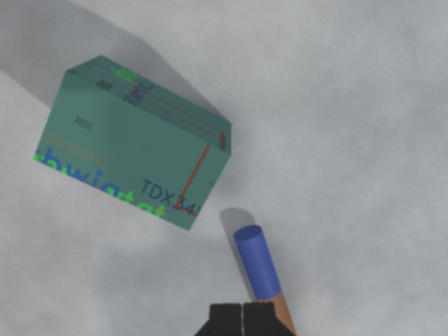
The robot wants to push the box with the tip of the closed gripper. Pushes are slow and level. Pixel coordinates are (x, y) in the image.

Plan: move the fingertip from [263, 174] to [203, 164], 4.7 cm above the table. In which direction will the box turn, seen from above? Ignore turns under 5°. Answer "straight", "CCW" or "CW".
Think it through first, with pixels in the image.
In the image, it goes mostly left.
The center of mass is at [143, 139]. Projected to the push's height, it's at [134, 153].
The push's line passes through the center of mass.
Pushing left, through the center of mass, slides it with almost no turn.
Answer: straight
